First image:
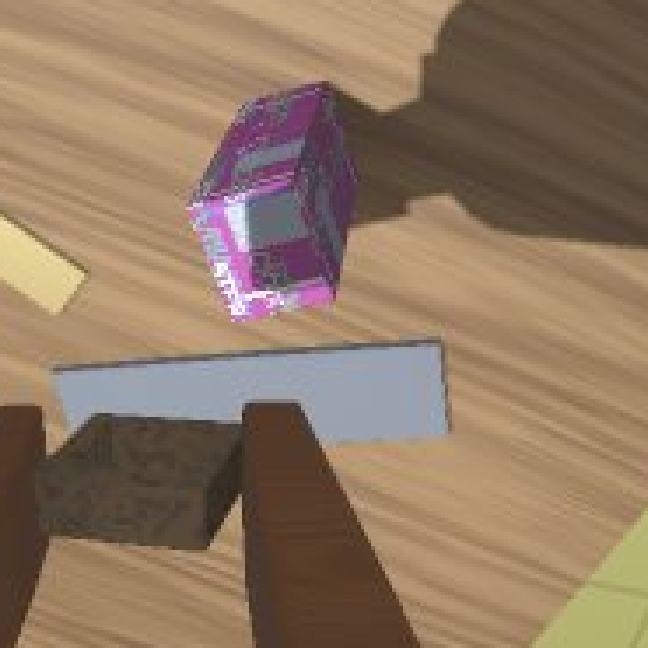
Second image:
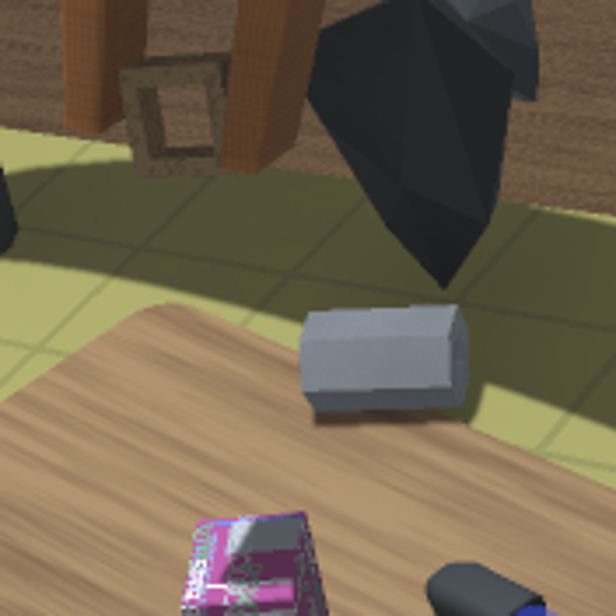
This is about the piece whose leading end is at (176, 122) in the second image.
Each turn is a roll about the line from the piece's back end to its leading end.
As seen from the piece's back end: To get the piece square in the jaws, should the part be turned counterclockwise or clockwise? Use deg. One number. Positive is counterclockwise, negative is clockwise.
15.6
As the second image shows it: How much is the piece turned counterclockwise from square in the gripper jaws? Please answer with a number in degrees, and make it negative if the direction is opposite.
15.6
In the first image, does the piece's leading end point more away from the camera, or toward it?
Away
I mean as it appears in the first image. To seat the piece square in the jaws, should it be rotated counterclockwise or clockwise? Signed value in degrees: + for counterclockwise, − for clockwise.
15.6
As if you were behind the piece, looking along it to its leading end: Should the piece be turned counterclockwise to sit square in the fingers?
Yes
